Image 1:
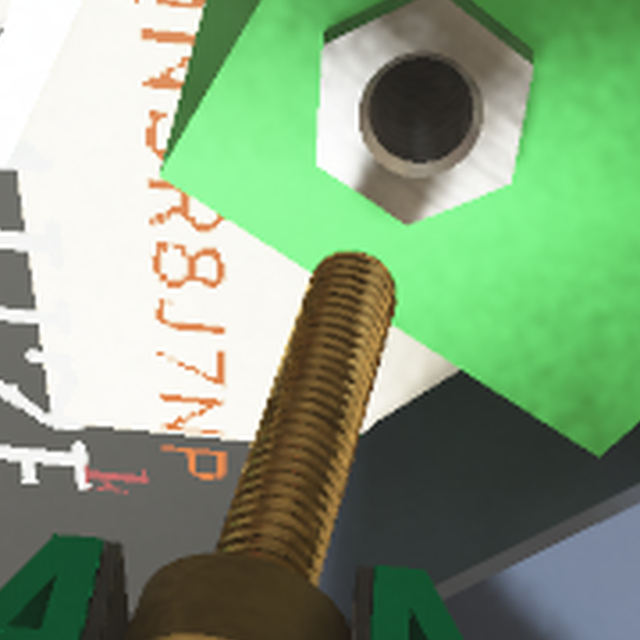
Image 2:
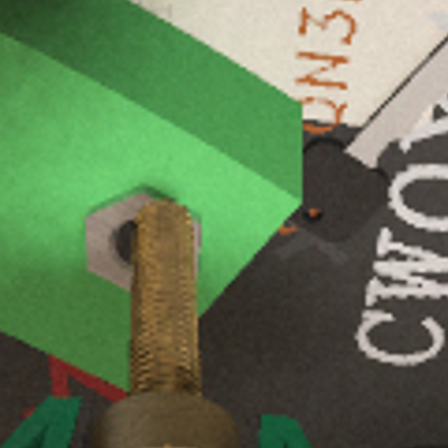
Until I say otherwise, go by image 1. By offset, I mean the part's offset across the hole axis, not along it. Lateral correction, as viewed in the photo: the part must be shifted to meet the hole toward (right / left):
Right
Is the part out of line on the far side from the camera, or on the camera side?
On the far side from the camera, 11 mm.
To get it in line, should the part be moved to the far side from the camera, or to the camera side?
To the camera side, 11 mm.
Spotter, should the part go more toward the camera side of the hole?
Yes
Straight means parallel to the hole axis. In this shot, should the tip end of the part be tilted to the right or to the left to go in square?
It should be tilted to the left.
